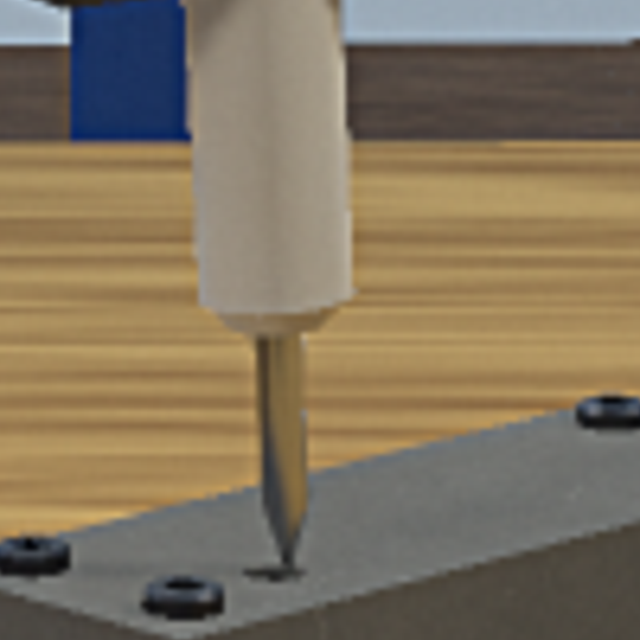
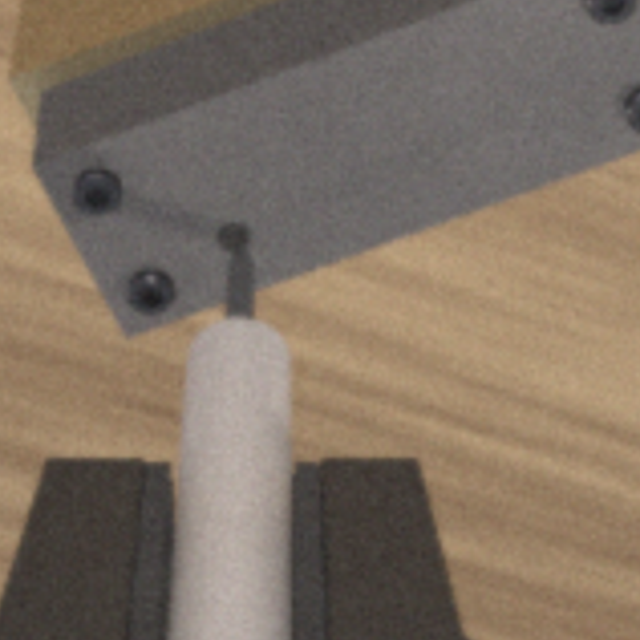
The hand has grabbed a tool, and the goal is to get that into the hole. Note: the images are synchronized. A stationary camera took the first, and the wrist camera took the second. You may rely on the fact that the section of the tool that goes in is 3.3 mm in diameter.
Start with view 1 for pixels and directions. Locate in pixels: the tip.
(288, 569)
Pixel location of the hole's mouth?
(275, 572)
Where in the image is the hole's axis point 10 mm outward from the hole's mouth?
(277, 431)
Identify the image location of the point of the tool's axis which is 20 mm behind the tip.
(275, 287)
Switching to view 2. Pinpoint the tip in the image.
(242, 240)
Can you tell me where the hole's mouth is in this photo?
(234, 238)
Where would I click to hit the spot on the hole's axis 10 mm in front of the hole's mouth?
(237, 296)
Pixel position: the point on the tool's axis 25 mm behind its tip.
(237, 398)
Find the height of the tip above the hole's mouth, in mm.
0.2
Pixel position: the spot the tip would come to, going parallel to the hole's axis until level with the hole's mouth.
(242, 239)
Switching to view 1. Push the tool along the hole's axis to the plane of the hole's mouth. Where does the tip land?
(288, 571)
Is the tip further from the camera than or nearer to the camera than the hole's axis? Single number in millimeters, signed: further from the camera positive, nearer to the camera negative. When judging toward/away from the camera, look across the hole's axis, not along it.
0.2
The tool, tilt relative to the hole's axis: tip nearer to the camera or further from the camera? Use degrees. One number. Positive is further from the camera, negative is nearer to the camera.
1.4
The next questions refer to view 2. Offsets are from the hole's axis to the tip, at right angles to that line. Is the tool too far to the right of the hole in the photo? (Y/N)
Y
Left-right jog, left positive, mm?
0.9 mm
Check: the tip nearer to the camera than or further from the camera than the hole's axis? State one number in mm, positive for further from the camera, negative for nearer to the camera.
0.2
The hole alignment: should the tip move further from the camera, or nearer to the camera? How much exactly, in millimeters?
0.2 mm nearer
